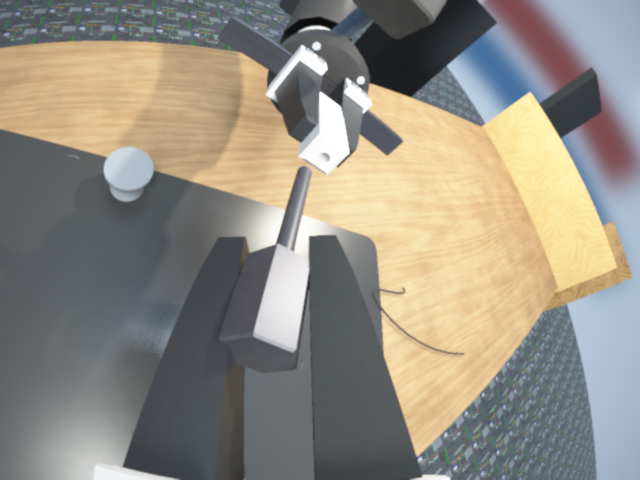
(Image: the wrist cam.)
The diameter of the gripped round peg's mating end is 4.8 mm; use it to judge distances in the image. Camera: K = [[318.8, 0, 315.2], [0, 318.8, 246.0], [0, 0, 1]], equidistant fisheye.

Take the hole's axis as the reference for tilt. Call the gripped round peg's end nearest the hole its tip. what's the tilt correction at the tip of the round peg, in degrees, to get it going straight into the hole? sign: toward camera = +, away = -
+4°

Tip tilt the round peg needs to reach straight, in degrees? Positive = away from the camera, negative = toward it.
-4°

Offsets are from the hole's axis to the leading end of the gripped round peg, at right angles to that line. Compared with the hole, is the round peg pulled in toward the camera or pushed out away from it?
Pulled in

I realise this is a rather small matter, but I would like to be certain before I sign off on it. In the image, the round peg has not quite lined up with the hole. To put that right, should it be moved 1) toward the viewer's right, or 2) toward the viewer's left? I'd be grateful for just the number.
1

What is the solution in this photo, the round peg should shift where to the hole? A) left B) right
B

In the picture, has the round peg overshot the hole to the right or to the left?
It has overshot to the left.

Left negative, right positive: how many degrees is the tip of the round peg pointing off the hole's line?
6°

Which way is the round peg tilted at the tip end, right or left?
Right
